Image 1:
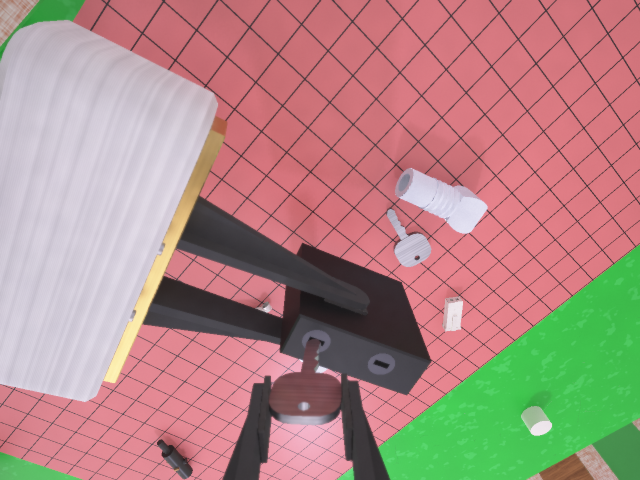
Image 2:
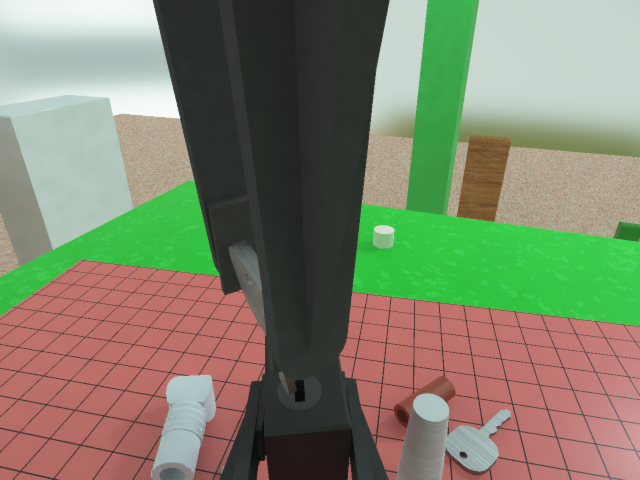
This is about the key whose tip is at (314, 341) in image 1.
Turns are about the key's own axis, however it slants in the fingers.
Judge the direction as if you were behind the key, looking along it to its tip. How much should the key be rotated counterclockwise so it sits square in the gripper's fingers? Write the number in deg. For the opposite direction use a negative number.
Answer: 0.5

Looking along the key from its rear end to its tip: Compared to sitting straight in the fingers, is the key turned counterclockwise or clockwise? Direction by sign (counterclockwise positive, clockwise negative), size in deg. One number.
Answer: -0.5
